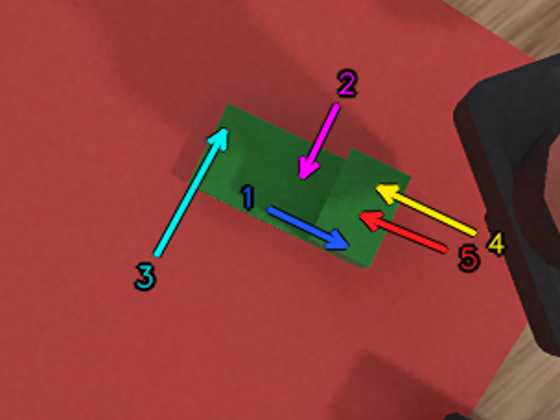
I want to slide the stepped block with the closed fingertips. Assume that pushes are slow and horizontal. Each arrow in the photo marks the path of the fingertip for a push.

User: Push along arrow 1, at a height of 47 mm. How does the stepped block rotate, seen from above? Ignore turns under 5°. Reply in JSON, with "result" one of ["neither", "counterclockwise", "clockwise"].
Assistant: {"result": "counterclockwise"}
